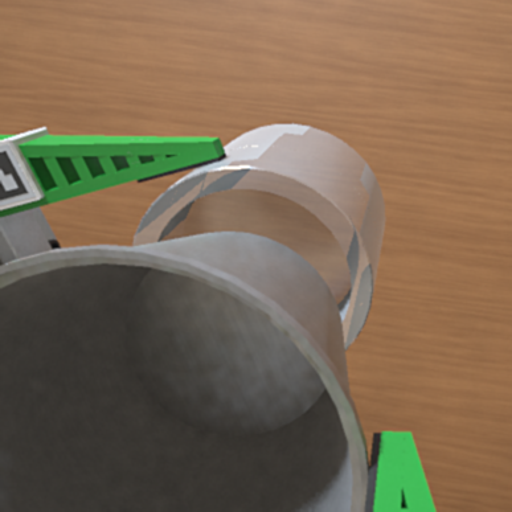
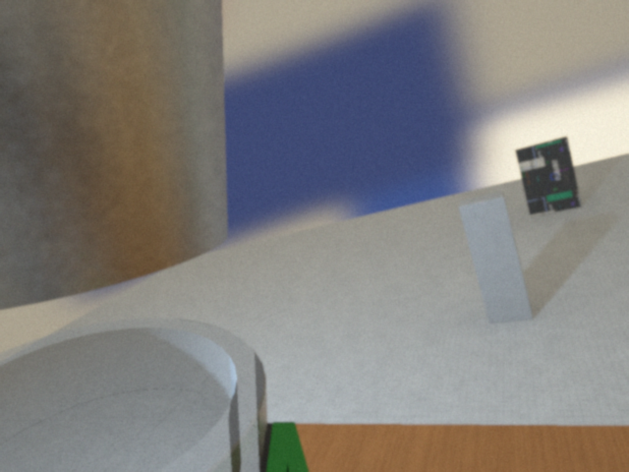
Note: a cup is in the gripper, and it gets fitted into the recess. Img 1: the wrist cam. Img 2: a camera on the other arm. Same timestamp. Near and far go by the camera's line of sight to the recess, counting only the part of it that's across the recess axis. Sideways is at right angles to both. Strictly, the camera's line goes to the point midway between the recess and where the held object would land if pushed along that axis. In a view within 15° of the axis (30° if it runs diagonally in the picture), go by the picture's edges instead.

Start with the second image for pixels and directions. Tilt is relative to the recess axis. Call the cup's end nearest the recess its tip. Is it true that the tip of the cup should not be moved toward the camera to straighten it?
Yes
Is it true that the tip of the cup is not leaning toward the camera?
No
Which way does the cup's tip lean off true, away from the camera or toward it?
Toward
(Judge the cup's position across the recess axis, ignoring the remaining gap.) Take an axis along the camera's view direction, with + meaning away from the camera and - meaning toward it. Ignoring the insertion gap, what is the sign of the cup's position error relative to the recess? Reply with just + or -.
+
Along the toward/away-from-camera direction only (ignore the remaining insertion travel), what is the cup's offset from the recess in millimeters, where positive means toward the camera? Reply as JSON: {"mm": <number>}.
{"mm": -2}
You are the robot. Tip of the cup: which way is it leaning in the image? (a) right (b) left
a
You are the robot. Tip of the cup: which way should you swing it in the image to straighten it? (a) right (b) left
b
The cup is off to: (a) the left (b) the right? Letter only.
b
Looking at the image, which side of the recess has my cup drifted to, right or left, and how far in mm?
Right, 3 mm
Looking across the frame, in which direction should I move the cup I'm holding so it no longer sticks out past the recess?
To the left.
